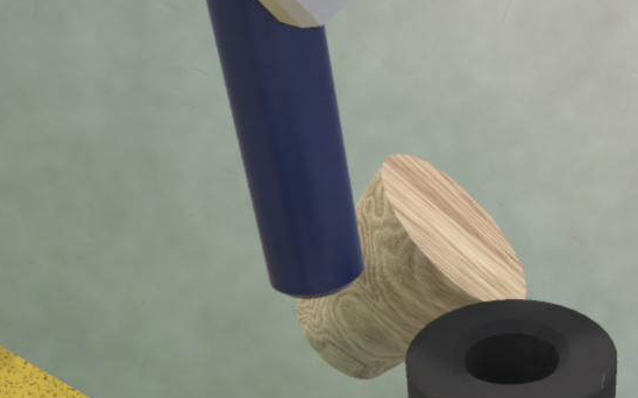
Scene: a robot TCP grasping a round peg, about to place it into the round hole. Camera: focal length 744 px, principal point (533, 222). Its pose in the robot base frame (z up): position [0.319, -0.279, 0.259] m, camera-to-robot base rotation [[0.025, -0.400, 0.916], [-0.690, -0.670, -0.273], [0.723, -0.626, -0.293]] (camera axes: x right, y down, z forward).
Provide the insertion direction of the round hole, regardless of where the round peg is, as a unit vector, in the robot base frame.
[0.00, -0.72, -0.69]

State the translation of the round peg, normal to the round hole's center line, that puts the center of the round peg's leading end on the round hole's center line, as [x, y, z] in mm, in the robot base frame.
[-1.9, -18.8, 19.7]

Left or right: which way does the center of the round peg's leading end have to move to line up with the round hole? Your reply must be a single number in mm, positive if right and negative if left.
+26.3

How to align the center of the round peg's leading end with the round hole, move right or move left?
Right

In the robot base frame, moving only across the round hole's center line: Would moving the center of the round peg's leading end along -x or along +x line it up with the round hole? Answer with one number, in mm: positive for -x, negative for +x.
+1.9

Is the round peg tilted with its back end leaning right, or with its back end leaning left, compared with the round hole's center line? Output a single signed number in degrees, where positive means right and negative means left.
-3.2

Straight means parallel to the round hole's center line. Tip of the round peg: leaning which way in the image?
Right

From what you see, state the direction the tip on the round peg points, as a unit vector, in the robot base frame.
[0.01, -0.76, -0.65]

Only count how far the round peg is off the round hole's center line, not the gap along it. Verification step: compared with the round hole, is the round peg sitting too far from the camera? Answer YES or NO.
YES

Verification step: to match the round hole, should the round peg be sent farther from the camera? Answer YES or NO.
NO
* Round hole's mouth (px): (511, 349)
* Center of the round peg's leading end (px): (319, 280)
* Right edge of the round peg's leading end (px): (355, 276)
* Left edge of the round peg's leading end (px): (282, 285)
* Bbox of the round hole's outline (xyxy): [464, 324, 559, 377]
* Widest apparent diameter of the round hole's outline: 95 px
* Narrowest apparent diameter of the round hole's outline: 53 px
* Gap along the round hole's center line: 9.8 mm
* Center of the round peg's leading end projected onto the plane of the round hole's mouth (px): (327, 339)
